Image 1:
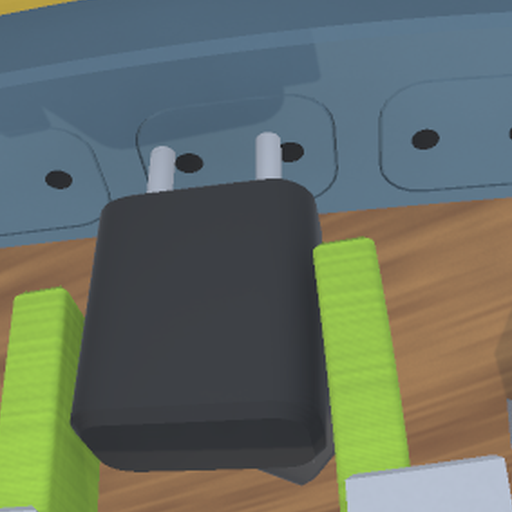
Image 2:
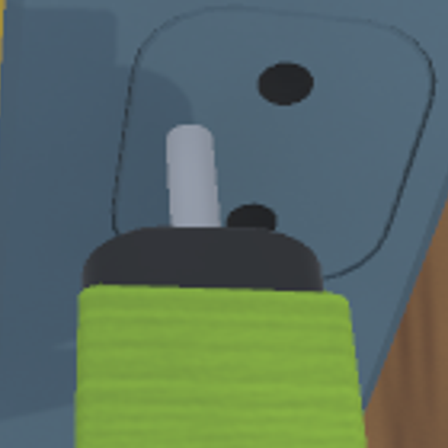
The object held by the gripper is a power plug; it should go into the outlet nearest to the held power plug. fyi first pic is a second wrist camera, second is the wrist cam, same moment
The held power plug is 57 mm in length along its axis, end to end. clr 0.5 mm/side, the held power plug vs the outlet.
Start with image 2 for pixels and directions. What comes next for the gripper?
Tilt the power plug's tail end 3 degrees to the near side, pivoting on its tip. Roll it 4 degrees clockwise, as seen from its tail end. Move the power plug 8.8 mm right and 1.5 mm to the near side. Then push it straight in.

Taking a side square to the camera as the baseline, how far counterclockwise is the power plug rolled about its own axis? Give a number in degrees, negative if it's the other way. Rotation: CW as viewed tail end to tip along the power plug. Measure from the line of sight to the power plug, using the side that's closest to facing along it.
-6
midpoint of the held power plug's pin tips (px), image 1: (215, 145)
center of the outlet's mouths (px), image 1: (239, 157)
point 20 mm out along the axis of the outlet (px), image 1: (243, 241)
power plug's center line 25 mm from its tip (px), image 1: (209, 260)
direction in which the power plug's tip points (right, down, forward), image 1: [0.12, -0.85, 0.51]
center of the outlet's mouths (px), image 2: (268, 156)
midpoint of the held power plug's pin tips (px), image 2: (182, 204)
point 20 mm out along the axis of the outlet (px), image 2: (284, 306)
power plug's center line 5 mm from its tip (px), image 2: (185, 242)
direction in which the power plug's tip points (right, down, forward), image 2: [0.02, -0.87, 0.49]
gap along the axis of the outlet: 4.5 mm
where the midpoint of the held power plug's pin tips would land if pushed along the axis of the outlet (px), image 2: (180, 172)
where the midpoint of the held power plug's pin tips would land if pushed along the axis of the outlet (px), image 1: (214, 128)
